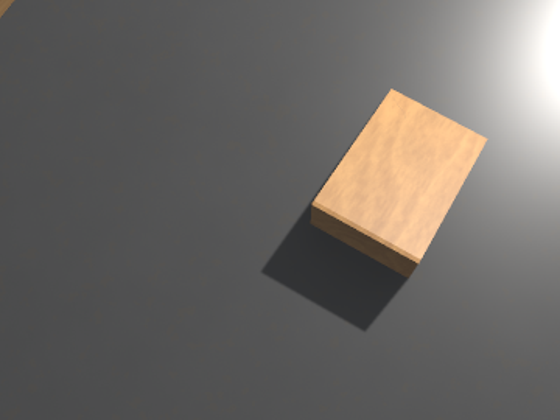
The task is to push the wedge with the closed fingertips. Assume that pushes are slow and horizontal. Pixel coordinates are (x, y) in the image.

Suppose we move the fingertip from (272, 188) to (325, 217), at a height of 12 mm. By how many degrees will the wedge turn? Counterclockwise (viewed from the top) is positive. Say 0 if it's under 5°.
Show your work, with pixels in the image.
In the image, it goes mostly right.
The center of mass is at (391, 193).
The push's line passes below the center of mass.
Pushing right, below the center of mass, turns it counterclockwise.
Answer: 25
